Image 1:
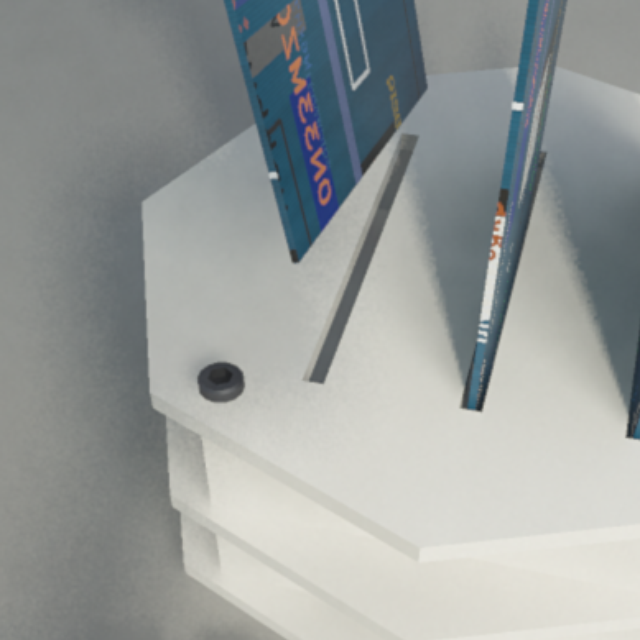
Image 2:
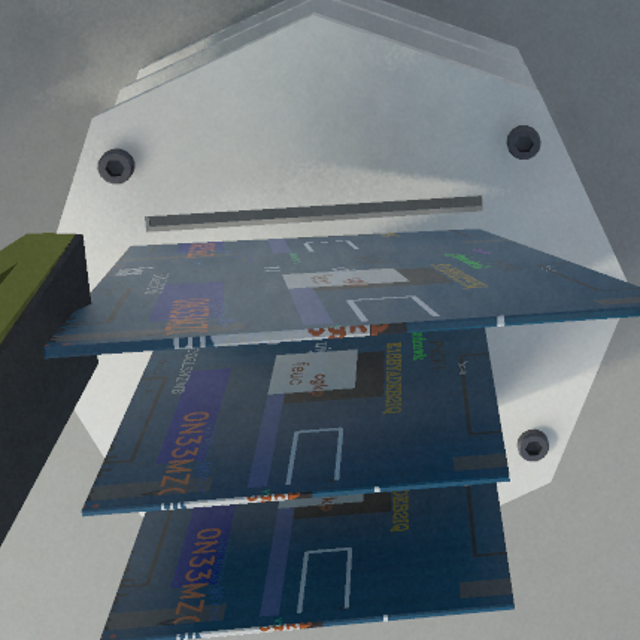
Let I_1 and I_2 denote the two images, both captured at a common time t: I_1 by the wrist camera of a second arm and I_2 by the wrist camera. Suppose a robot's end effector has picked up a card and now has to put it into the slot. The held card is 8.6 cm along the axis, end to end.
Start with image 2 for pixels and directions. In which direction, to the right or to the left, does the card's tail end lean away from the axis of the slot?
right
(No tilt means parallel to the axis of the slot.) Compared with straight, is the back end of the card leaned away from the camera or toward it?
Toward the camera
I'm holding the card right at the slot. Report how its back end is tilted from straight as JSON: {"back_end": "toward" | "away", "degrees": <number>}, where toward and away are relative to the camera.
{"back_end": "toward", "degrees": 18}
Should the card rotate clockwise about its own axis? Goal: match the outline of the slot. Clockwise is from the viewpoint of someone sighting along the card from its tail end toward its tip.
no
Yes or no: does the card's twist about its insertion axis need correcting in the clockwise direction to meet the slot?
No
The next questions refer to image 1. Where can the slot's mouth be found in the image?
[367, 244]
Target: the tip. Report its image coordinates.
[369, 165]
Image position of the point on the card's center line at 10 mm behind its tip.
[353, 83]
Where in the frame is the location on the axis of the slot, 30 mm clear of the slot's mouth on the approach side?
[374, 17]
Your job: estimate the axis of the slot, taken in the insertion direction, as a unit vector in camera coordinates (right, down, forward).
[0.03, 0.59, 0.81]
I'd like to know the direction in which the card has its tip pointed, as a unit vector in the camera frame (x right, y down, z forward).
[0.24, 0.74, 0.63]
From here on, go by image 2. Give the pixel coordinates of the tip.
[310, 239]
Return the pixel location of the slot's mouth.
[316, 213]
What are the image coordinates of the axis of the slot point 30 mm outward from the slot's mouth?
[301, 287]
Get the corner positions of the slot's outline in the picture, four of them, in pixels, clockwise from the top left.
[144, 216], [482, 195], [482, 211], [146, 232]
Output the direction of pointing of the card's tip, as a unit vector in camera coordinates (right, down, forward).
[-0.24, 0.05, 0.97]
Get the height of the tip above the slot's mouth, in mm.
11.8
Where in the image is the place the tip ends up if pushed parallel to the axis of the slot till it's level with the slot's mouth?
[316, 213]
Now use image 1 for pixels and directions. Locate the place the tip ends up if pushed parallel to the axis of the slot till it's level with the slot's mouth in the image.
[367, 244]
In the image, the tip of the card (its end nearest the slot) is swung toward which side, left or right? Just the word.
right
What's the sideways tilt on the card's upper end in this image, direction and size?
Left, 13°
